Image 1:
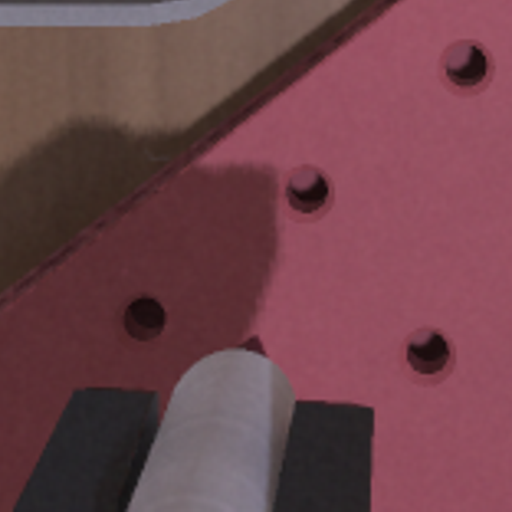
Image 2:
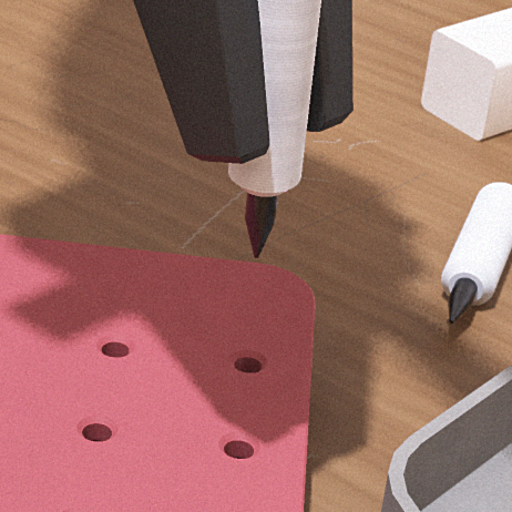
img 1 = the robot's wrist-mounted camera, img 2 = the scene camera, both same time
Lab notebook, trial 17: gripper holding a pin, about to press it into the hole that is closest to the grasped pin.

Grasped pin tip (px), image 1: (255, 339)
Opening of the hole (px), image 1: (306, 194)
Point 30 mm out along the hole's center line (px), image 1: (270, 291)
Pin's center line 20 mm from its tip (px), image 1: (226, 438)
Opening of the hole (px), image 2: (239, 445)
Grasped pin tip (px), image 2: (256, 257)
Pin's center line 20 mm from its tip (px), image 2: (266, 150)
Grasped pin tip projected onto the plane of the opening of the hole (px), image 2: (235, 441)
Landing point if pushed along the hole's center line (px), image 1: (303, 204)
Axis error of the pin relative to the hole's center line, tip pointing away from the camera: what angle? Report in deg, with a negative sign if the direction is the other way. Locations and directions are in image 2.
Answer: 2
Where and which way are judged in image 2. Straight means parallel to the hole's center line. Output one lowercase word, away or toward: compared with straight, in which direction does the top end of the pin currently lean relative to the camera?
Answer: toward
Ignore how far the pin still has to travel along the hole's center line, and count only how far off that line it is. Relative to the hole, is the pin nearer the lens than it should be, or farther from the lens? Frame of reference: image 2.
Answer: Farther
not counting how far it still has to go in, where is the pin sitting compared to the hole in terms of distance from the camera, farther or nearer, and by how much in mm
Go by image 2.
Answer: farther, 0.9 mm
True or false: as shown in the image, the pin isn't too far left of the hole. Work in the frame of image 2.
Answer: False
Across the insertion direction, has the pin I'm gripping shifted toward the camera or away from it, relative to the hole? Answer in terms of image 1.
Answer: It has shifted away from the camera.
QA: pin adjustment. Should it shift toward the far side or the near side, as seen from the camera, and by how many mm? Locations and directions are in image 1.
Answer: Near side, 1.2 mm
